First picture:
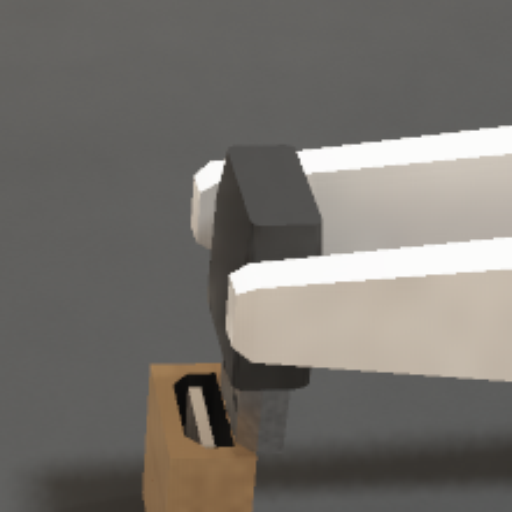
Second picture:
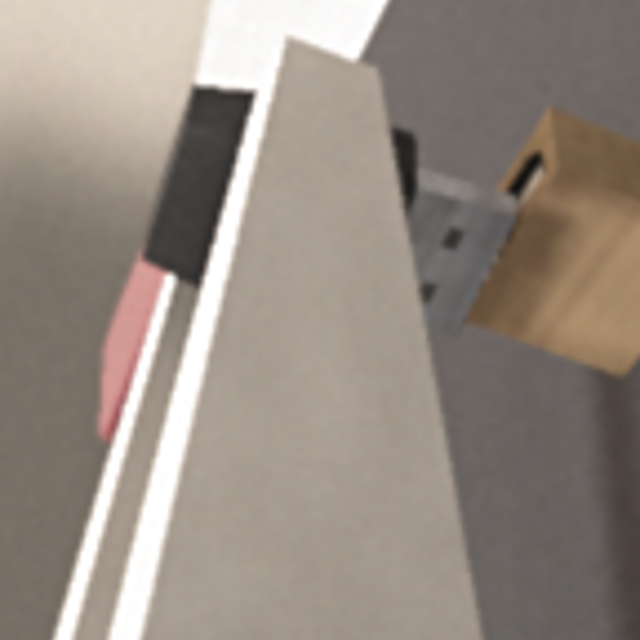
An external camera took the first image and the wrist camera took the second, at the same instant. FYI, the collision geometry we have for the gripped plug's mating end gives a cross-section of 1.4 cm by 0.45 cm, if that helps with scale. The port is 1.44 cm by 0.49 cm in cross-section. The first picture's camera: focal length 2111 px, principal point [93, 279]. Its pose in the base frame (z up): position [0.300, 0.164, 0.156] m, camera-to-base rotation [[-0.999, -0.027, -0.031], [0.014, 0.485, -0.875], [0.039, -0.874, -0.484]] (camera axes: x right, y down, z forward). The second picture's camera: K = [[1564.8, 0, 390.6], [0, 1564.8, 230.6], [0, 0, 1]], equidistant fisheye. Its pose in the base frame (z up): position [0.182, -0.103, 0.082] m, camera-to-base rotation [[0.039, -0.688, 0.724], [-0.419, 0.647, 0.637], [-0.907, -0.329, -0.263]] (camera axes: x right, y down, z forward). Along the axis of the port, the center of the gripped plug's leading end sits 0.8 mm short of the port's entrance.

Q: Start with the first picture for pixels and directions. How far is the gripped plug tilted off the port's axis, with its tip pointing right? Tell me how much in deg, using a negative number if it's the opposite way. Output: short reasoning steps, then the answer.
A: Tip at [248, 413]
20 mm back along its center line: [266, 252]
If it were straight, that would be at [263, 243]
The difference has a component of 3.4 px right
At about 10.16 px/mm, that's 3.4 / 10.16 = 0.3 mm
Its tail end leans asin(0.3 / 20) = 1° that way, so its tip points left
Final answer: -1

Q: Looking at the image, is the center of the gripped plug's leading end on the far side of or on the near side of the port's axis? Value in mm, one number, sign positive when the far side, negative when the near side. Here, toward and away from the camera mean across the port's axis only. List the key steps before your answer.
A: The first picture: tip at [248, 413], port at [201, 409]
The second picture: tip at [486, 262], port at [503, 213]
Let g be the gap along the axis, d the offset away from the first picture's camera, and s the offset to the right in the first picture
s ≈ 4.9 mm
In the first picture it looks -0.1 mm out along the axis: 0.85 g + 0.53 d - 0.01 s = -0.1
In the second picture it looks -0.1 mm out along the axis: 0.95 g - 0.23 d - 0.23 s = -0.1
Solving: g = 0.8 mm, d = -1.3 mm
Final answer: -1.3

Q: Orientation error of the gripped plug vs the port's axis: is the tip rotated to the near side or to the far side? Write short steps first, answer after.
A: If it were straight, the gripped plug would be seen about 58° from end-on
It's seen about 53° from end-on
Its tail end leans 58 - 53 = 5° to the near side, so its tip points to the far side
Final answer: far side
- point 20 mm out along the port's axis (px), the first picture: [214, 240]
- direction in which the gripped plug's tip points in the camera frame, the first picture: [-0.05, 0.83, 0.56]
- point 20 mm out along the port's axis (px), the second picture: [288, 133]
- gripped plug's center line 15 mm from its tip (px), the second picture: [317, 215]
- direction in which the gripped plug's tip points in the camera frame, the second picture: [0.94, 0.26, 0.21]
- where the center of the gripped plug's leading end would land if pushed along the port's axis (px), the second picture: [494, 265]
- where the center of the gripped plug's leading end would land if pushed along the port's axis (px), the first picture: [247, 419]

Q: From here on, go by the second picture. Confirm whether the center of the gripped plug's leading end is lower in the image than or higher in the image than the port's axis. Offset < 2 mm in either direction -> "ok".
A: lower

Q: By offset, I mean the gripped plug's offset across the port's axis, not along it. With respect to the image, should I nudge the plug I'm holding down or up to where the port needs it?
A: up

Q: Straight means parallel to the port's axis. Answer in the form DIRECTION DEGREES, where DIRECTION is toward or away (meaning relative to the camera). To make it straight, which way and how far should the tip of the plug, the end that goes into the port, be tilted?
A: away 3
